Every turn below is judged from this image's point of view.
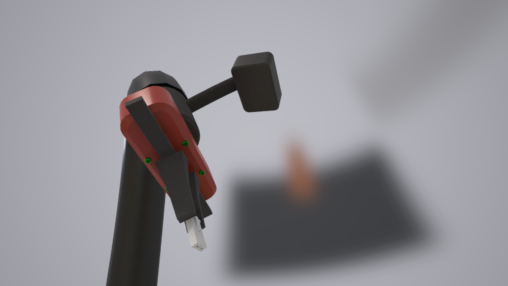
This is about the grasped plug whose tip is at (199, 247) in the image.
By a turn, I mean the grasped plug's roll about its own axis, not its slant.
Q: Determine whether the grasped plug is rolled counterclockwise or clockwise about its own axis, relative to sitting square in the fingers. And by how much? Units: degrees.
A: Counterclockwise, 18 degrees
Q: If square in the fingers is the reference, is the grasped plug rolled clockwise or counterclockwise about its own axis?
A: Counterclockwise
